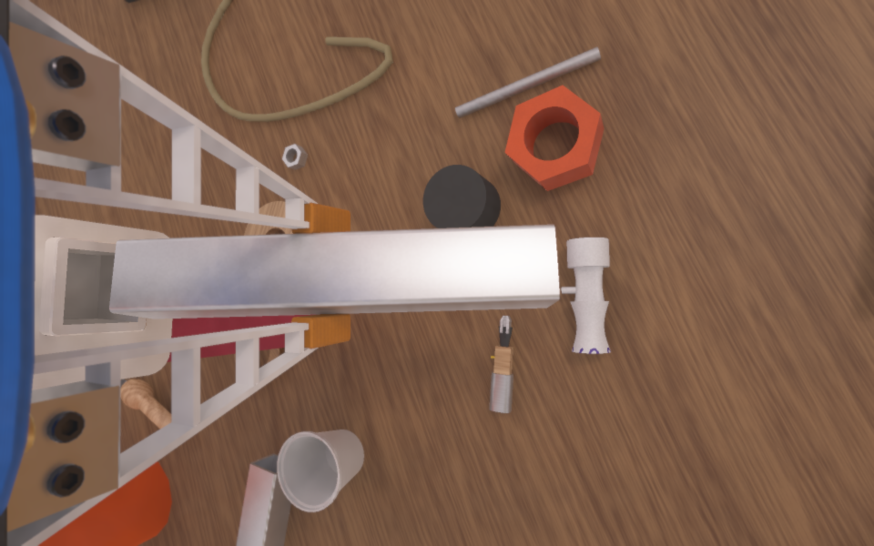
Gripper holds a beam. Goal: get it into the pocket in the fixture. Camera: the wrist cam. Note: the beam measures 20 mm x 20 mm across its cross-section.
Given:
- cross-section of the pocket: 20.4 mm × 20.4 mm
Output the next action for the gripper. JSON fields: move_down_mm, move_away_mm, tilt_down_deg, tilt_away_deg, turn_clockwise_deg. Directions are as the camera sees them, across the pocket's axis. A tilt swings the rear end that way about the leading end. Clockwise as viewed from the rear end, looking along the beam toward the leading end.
{"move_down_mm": 2.1, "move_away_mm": -3.7, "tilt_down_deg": 4, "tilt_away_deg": -21, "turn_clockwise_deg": -7}

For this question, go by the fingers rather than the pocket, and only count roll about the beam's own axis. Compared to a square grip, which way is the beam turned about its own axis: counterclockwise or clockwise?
clockwise
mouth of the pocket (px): [105, 287]
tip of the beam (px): [137, 281]
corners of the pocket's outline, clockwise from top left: [68, 248], [142, 255], [137, 322], [62, 324]
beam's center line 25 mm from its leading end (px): [223, 278]
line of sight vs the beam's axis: 55 degrees
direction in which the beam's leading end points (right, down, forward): [-1.00, 0.03, 0.05]
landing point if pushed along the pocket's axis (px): [119, 280]
